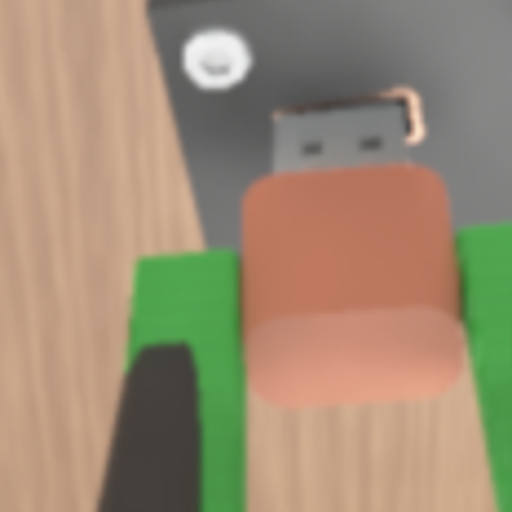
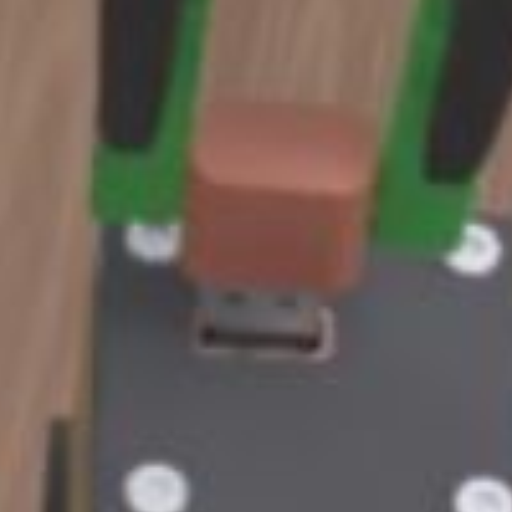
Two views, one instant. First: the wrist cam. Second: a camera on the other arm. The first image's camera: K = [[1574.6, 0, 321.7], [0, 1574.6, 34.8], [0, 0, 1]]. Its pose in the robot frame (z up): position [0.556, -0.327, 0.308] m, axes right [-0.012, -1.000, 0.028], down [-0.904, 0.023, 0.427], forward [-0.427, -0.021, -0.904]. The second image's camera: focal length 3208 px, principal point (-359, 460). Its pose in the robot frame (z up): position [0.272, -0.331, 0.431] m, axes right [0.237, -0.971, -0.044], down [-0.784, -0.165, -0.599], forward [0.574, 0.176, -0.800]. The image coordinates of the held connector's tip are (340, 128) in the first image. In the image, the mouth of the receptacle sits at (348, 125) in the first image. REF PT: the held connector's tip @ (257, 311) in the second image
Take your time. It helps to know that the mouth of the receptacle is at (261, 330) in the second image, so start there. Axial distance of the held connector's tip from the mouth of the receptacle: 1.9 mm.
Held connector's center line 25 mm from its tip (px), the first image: (351, 315)
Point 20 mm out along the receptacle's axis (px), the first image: (361, 257)
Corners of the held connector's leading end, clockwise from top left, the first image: (274, 114), (403, 104), (405, 142), (279, 152)
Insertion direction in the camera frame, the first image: [-0.04, -0.51, 0.86]
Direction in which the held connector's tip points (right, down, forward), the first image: [-0.03, -0.55, 0.83]
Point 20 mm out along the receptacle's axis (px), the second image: (285, 214)
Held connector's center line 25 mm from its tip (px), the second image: (280, 173)
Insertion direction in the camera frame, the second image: [0.05, 0.52, 0.85]
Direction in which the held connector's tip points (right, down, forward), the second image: [0.08, 0.48, 0.87]
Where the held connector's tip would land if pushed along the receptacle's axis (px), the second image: (255, 321)
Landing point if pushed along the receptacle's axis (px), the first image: (339, 117)
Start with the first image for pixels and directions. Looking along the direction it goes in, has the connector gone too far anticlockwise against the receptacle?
No
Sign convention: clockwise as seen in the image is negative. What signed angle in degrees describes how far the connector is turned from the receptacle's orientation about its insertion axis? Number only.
-5
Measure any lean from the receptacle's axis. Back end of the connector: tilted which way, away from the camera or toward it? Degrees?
Away from the camera, 3°
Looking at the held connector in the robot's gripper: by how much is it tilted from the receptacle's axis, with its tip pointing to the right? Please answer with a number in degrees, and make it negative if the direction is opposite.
1
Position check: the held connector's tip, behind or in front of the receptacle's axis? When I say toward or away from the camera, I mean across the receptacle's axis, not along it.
In front
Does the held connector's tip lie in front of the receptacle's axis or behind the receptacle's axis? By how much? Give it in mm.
In front, 1.0 mm
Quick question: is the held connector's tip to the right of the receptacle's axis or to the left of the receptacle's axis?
Left
